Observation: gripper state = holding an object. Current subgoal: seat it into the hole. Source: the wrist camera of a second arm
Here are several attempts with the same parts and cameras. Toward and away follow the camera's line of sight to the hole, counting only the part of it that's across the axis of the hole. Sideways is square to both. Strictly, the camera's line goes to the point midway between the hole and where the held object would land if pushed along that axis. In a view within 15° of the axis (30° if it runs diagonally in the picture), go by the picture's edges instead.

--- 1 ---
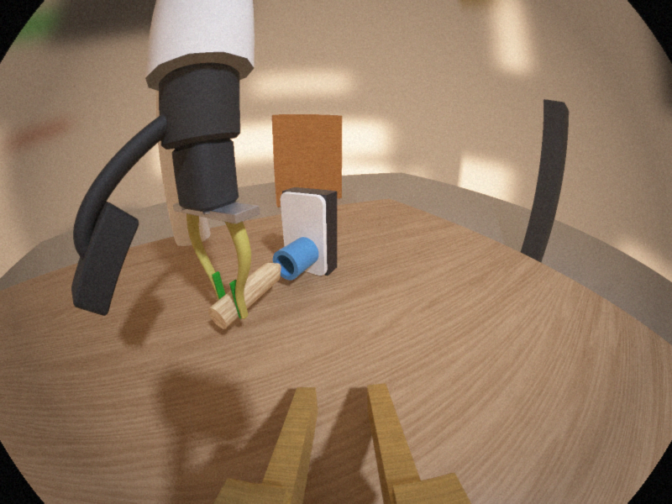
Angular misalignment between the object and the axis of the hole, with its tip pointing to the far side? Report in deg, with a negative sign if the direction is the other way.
+2
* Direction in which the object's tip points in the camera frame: [0.40, -0.44, 0.80]

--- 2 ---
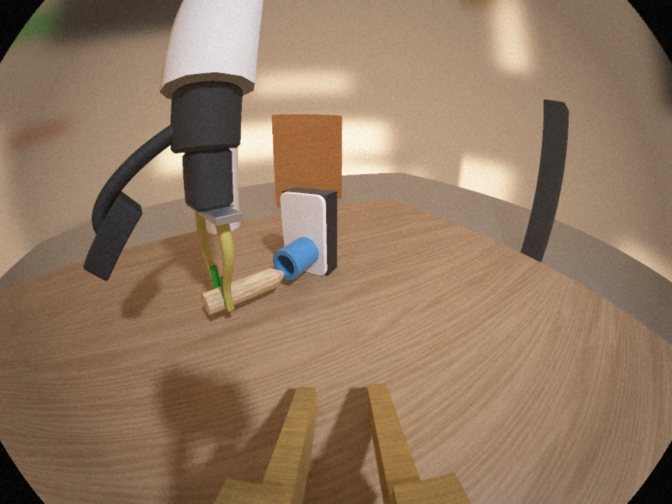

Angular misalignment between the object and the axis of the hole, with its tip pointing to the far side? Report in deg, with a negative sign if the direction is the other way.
-9
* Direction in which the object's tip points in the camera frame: [0.67, -0.27, 0.69]
